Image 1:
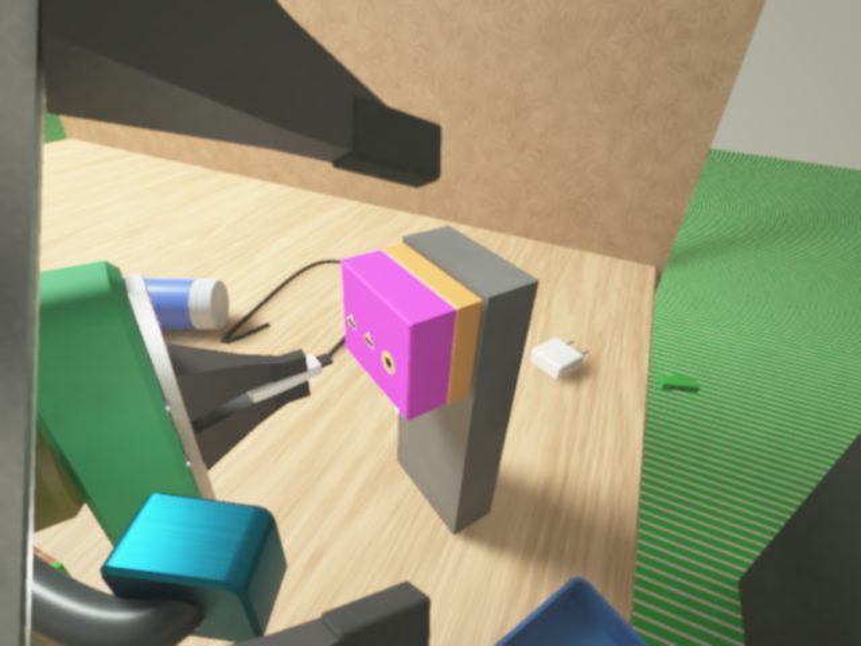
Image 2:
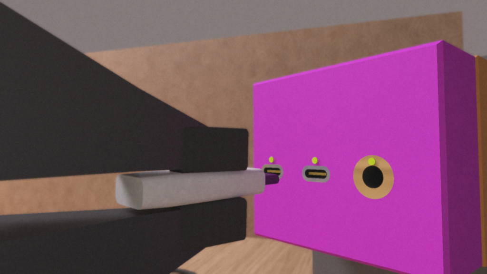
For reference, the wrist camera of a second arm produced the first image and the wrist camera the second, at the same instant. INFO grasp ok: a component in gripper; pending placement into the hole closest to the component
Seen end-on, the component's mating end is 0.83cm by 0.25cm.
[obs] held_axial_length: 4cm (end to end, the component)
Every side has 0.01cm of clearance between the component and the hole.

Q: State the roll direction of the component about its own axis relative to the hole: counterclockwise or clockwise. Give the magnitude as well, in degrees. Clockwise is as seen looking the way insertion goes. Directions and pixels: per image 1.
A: 3° clockwise
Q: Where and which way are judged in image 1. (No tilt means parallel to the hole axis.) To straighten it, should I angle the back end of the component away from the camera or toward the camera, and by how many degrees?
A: Away from the camera, 4 degrees
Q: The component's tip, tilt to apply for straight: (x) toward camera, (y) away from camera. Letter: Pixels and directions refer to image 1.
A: x
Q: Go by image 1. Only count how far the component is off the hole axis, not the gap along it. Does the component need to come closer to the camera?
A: No.
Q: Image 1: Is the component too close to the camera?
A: Yes.
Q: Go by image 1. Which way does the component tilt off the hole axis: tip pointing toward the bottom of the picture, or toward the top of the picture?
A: Up
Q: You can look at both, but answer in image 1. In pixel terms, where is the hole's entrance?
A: [369, 341]
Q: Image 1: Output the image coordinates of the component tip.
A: [329, 358]
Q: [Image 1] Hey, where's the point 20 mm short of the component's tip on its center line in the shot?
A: [290, 374]
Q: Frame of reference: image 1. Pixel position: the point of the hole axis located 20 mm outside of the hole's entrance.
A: [332, 354]
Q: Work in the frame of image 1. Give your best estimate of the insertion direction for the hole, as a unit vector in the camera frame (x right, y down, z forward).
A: [0.82, -0.28, 0.49]
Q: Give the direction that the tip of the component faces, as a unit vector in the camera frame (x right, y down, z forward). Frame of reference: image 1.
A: [0.76, -0.34, 0.55]
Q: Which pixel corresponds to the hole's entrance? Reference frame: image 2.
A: [315, 173]
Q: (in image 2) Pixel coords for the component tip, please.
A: [267, 177]
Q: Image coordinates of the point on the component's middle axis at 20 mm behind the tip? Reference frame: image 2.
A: [210, 183]
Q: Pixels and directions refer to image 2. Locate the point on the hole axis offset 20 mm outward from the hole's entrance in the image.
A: [269, 177]
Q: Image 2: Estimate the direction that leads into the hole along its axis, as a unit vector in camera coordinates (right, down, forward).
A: [0.76, 0.02, 0.65]
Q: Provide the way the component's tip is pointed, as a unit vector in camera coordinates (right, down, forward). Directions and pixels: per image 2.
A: [0.69, 0.02, 0.72]
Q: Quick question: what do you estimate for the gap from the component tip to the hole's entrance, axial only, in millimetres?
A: 23
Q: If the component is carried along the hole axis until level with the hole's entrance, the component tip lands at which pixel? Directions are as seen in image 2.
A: [320, 174]
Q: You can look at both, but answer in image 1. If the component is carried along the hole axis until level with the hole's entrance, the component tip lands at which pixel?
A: [370, 343]
